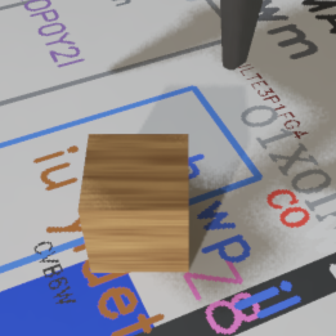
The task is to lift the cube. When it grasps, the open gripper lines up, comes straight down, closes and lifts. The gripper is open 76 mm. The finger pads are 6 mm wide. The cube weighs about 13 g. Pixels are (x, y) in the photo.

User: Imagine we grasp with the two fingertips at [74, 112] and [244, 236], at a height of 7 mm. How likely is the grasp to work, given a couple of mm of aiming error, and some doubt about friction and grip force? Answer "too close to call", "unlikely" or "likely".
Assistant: unlikely
